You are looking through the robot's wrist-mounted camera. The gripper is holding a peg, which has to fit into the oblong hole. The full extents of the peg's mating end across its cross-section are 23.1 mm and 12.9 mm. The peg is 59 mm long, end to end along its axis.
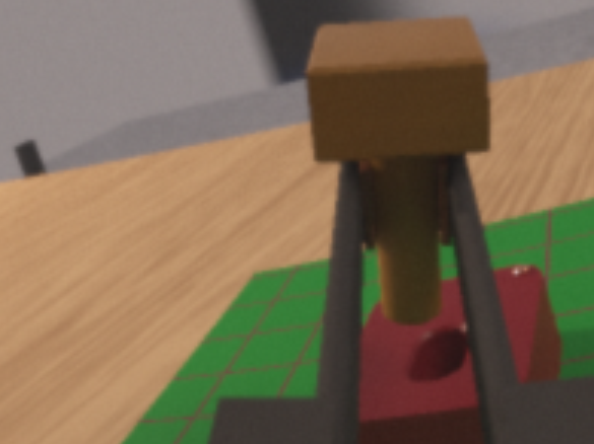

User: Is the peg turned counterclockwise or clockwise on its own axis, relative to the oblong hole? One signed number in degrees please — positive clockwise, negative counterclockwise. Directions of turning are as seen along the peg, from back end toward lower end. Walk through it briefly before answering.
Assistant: Across its lower end, its midline runs from (387, 300) to (435, 297)
Matched to the oblong hole, that would run from (388, 298) to (435, 300)
So it's rolled about 13° counterclockwise
Final answer: -13
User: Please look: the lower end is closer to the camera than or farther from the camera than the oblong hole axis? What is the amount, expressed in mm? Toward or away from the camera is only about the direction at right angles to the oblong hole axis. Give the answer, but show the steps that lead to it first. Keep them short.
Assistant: Lower end at (411, 299), oblong hole at (439, 351)
Gap along the axis ≈ 16.8 mm
Pushed straight in, it lands at (433, 361)
Its miss has a component of 7.9 px closer to the camera
Scale that way ≈ 2.05 px/mm
Offset = 7.9 / 2.05 = 3.9 mm
Final answer: 3.9 mm closer
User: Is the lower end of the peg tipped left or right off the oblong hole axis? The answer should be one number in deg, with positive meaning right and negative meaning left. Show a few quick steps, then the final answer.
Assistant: Lower end at (411, 299)
50 mm back along its center line: (398, 84)
If it were straight, that would be at (339, 87)
The difference has a component of 55.7 px right
At about 4.98 px/mm, that's 55.7 / 4.98 = 11.2 mm
Its back end leans asin(11.2 / 50) = 13° that way, so its lower end points left
Final answer: -13
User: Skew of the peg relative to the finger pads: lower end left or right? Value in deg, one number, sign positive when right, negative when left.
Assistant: 0
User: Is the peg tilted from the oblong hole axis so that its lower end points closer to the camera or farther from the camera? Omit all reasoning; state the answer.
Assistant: farther
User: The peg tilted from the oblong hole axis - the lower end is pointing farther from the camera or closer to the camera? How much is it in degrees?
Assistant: 9° farther
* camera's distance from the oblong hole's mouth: 20.0 cm
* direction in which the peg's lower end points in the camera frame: [0.07, 0.97, 0.24]
